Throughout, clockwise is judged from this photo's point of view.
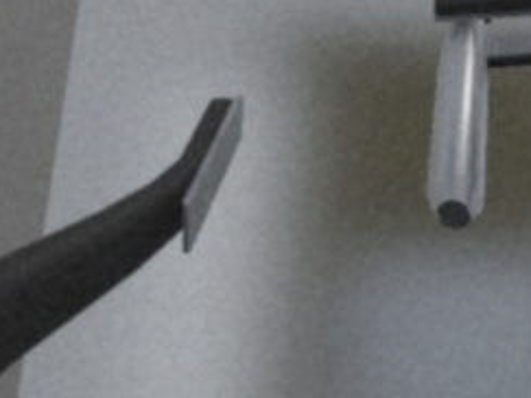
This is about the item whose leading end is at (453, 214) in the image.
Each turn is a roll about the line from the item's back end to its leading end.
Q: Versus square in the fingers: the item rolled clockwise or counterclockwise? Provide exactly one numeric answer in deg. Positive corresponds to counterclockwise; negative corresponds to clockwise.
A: 7
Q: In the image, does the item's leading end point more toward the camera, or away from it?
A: Toward
